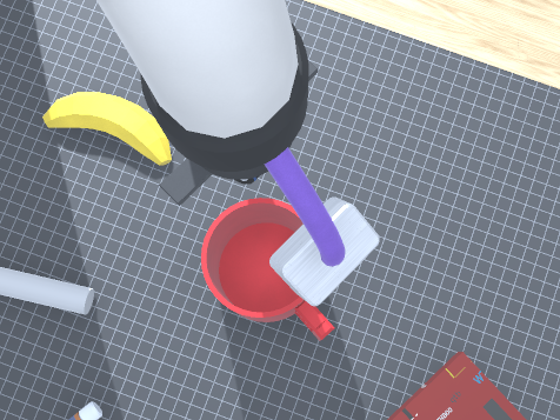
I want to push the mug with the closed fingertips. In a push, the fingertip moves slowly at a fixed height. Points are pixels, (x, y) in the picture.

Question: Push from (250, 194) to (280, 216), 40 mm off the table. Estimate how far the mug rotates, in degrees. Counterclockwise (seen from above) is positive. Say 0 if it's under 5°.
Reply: -14
